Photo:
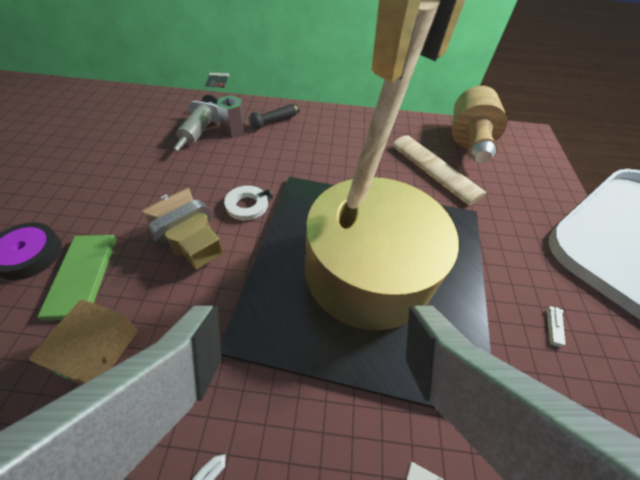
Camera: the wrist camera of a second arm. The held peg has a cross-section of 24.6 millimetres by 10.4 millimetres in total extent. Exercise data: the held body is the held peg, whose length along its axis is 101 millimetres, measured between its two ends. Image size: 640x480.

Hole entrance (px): (347,213)
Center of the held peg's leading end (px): (357,195)
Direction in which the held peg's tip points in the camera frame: [-0.15, 0.60, 0.79]
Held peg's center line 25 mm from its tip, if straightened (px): (363,161)
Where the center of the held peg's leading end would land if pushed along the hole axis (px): (352,217)

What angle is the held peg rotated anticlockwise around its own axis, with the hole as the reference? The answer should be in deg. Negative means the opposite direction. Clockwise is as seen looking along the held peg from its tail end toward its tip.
-11

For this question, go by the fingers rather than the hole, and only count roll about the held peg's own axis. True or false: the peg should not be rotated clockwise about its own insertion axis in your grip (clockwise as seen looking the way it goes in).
False

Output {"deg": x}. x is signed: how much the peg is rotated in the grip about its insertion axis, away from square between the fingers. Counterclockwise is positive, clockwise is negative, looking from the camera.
{"deg": 22}

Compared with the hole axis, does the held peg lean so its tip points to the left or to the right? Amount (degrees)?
6° left

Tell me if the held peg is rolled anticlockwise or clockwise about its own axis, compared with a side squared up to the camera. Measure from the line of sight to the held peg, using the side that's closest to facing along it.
Clockwise

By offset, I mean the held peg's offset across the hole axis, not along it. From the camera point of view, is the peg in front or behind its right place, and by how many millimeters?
In front, 2.6 mm

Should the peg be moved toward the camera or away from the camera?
away from the camera

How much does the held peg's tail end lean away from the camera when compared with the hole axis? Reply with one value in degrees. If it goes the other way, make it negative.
1

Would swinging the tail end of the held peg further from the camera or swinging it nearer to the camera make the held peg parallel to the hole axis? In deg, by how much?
1° nearer
